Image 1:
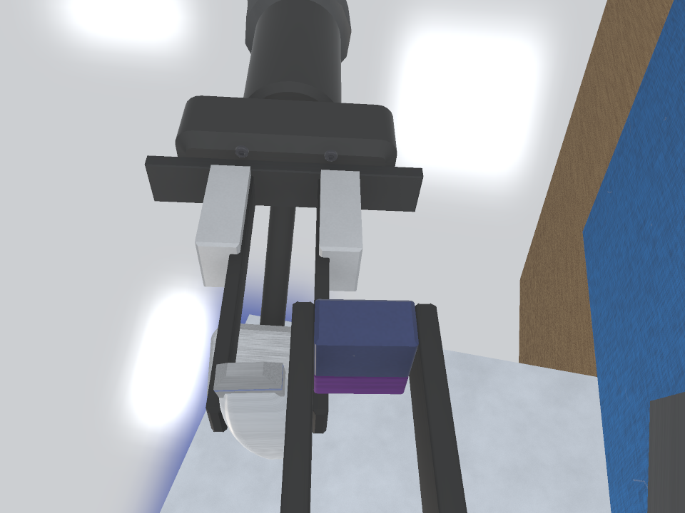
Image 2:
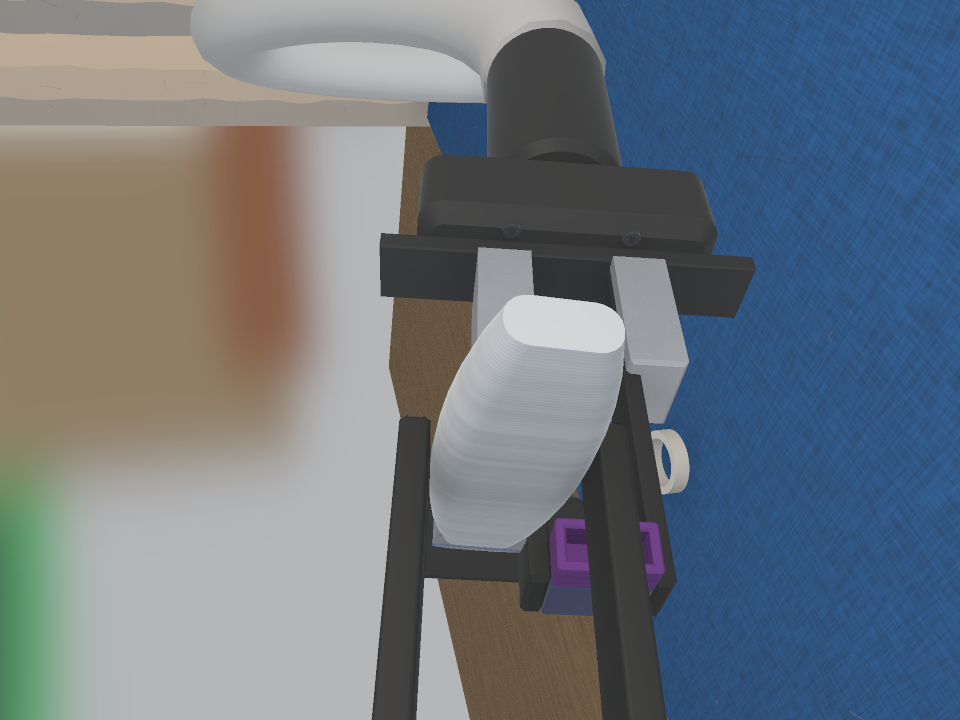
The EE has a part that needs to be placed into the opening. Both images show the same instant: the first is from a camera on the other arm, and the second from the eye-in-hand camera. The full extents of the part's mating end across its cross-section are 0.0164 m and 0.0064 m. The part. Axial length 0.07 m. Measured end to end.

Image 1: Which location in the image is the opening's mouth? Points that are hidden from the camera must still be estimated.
(358, 372)

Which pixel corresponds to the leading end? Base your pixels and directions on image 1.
(244, 369)

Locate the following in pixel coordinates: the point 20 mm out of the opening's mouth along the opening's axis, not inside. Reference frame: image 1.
(353, 406)

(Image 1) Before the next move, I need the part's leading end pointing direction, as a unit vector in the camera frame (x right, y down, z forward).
[-0.04, -0.55, -0.83]

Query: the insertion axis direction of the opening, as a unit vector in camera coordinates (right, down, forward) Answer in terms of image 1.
[0.04, -0.61, -0.79]

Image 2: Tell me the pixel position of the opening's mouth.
(609, 544)

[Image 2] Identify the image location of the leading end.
(473, 541)

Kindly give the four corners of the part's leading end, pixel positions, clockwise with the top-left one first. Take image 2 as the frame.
(451, 531), (495, 535), (495, 551), (450, 548)

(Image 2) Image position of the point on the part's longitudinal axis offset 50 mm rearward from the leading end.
(528, 410)

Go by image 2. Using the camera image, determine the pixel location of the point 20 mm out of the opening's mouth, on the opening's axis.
(633, 493)

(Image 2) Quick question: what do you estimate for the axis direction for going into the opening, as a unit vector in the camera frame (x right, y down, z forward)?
[-0.08, 0.63, 0.78]

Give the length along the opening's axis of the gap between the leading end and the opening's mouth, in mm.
0.6 mm

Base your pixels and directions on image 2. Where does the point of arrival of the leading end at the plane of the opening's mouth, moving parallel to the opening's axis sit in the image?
(472, 543)

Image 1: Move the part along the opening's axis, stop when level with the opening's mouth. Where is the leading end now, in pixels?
(244, 367)

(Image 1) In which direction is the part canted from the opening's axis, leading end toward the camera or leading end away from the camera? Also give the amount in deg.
toward, 4.1°

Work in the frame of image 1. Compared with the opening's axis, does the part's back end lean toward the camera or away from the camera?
away

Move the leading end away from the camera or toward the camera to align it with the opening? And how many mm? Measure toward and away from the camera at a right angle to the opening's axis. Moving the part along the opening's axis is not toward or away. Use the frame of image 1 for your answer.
toward, 2.8 mm

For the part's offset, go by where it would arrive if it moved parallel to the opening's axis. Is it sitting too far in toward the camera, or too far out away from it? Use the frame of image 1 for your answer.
Too far out away from it

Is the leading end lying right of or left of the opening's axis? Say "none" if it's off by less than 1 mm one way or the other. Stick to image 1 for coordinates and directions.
left

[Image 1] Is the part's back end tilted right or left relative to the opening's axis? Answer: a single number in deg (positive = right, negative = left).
5.2

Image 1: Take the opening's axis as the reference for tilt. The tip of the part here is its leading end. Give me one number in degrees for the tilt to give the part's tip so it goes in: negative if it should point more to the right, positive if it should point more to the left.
-5.2°

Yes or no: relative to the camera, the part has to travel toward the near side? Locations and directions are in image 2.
No

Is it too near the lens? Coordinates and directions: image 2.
Yes

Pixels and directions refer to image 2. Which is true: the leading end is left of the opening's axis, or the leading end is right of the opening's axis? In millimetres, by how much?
left, 25.2 mm

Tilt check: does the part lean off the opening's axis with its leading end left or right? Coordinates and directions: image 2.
left

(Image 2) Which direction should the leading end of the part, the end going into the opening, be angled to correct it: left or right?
right
